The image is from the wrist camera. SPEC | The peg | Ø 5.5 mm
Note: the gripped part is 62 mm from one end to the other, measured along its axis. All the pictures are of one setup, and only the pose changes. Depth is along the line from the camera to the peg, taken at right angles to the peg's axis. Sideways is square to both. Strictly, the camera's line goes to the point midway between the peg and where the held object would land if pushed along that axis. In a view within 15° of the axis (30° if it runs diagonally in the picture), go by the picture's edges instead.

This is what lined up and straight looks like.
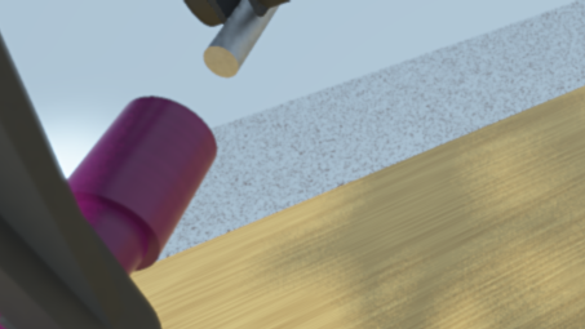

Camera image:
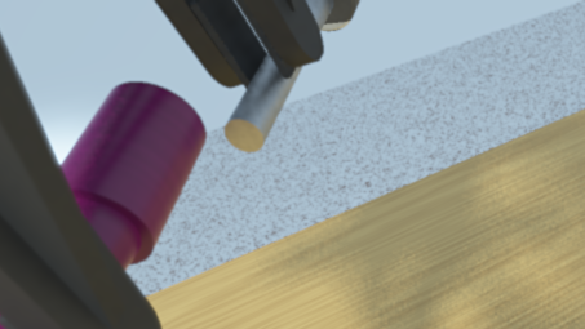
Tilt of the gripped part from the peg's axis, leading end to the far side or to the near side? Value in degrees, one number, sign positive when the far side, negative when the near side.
-2.3
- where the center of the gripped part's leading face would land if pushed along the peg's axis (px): (161, 116)

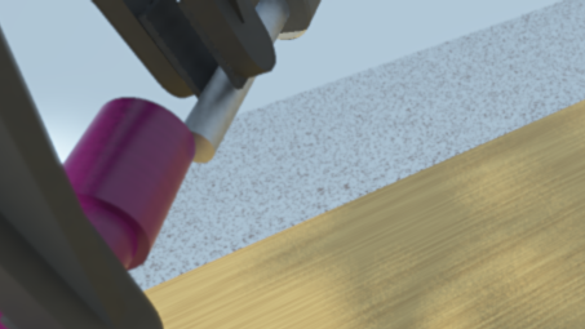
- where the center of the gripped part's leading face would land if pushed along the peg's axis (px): (149, 134)

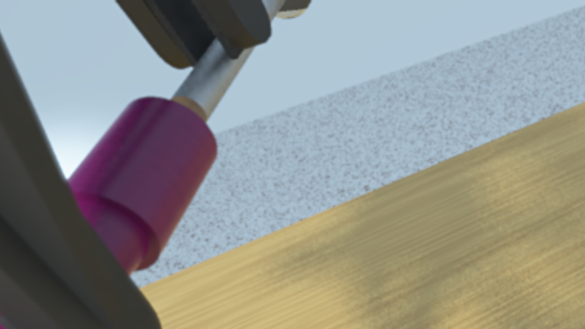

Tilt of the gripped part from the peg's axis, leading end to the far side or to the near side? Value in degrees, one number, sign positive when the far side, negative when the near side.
-0.2

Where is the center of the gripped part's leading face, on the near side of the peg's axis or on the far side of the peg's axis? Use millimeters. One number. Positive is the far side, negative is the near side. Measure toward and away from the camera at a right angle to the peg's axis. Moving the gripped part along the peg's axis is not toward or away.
0.0
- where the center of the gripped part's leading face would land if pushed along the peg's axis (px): (187, 112)

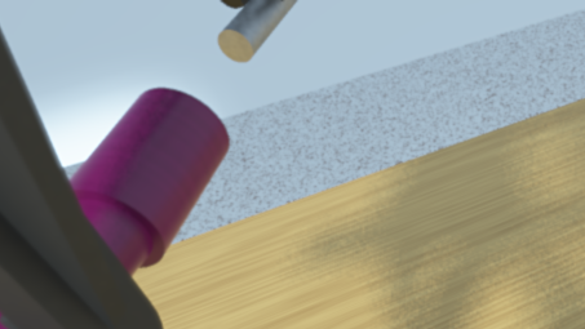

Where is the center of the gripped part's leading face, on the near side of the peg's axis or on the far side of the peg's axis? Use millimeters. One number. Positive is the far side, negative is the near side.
0.6
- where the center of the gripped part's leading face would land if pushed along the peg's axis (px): (242, 56)

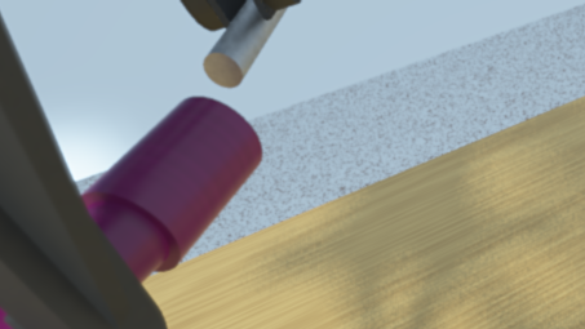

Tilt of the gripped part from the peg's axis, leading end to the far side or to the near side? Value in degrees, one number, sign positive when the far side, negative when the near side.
-7.9

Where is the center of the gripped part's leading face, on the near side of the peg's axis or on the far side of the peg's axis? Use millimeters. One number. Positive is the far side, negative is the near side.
2.9
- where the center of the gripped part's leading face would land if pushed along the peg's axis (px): (240, 101)

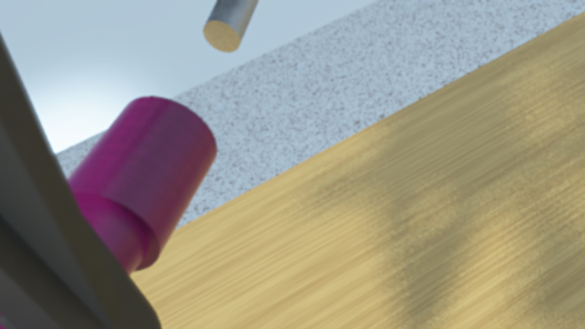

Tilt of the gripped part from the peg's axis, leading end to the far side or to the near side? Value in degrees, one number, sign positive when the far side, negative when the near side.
3.9

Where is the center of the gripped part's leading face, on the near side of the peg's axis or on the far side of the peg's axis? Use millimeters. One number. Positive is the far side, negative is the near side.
3.1
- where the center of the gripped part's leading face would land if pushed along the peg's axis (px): (212, 48)

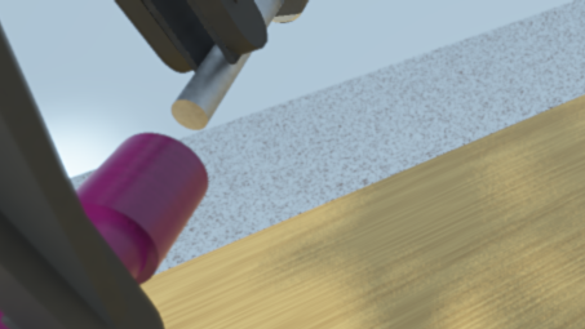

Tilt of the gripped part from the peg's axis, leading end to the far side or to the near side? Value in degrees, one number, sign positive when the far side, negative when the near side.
10.5

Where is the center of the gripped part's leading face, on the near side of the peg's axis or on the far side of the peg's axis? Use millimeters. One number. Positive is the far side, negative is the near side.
1.4
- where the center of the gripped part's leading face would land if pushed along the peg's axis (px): (193, 125)
